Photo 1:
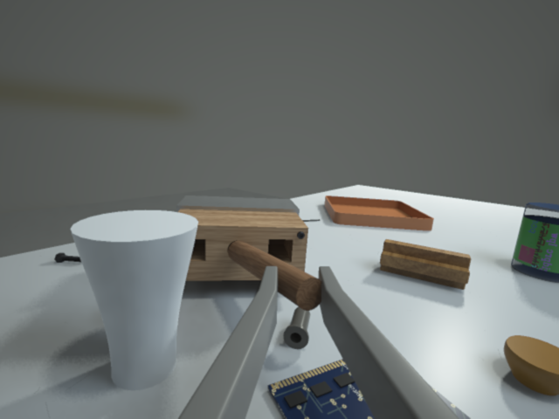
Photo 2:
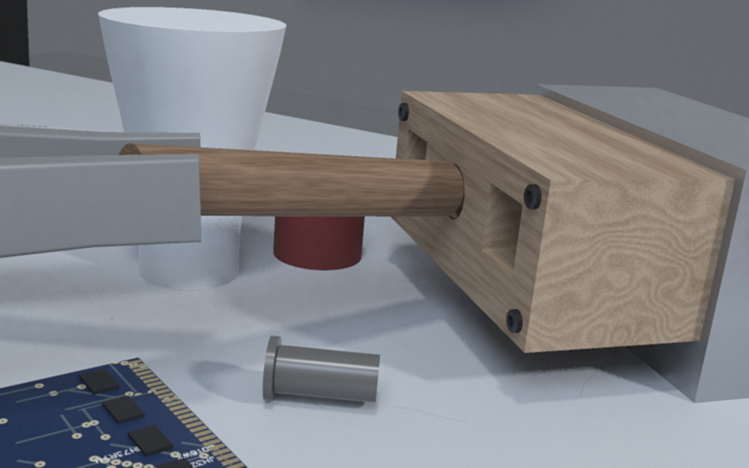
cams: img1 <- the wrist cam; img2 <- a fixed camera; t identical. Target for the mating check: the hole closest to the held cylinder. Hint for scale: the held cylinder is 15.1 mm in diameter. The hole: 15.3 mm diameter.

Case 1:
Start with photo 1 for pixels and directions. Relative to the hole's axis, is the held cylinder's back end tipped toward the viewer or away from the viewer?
toward
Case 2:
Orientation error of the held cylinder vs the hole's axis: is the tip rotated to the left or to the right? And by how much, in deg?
left, 20.6°
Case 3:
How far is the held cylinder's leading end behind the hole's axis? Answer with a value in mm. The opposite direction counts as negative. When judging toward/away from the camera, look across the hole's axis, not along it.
-0.8
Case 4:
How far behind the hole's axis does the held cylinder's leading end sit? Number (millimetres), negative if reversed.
-0.8
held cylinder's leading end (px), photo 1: (238, 250)
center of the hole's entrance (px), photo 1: (237, 250)
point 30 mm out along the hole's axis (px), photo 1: (237, 267)
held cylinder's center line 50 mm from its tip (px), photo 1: (269, 269)
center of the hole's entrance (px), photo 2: (453, 191)
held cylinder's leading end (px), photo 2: (443, 189)
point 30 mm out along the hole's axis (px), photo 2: (347, 192)
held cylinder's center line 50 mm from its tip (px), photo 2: (291, 184)
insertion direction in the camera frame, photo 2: [0.95, -0.02, 0.31]
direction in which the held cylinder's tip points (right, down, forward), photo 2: [0.77, -0.01, 0.64]
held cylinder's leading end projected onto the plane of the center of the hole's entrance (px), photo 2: (453, 189)
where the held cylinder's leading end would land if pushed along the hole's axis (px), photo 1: (238, 249)
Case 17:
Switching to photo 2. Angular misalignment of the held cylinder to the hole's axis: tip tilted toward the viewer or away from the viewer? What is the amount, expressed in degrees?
away, 21.8°
